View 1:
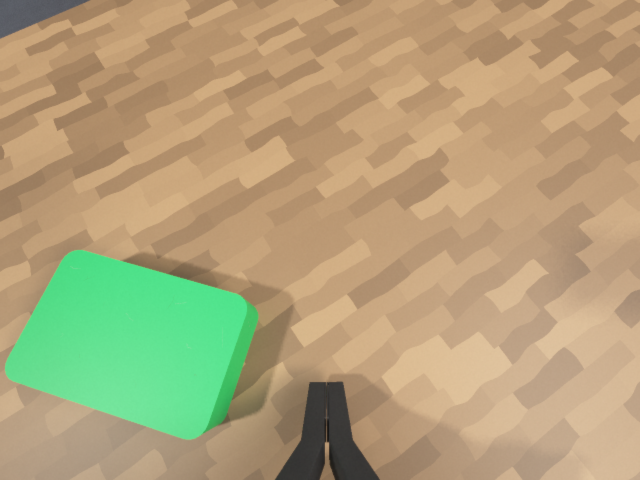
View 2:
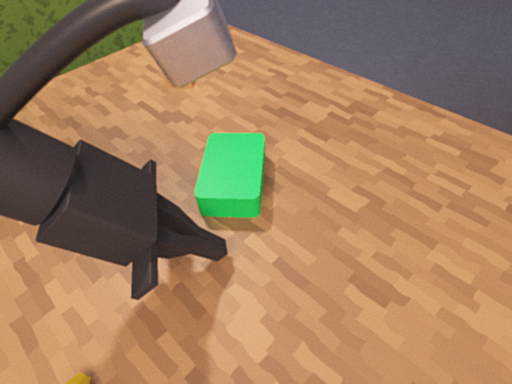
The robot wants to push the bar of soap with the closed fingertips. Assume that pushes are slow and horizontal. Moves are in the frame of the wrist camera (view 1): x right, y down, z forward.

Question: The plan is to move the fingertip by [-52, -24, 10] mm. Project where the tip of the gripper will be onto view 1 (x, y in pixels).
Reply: [214, 333]

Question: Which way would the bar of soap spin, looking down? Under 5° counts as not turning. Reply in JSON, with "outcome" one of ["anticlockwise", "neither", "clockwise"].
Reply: {"outcome": "anticlockwise"}

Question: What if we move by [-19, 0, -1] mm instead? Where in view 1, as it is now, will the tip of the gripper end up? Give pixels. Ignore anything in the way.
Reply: [283, 394]

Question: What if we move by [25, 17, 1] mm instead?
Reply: [383, 432]

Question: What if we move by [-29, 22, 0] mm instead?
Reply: [259, 444]
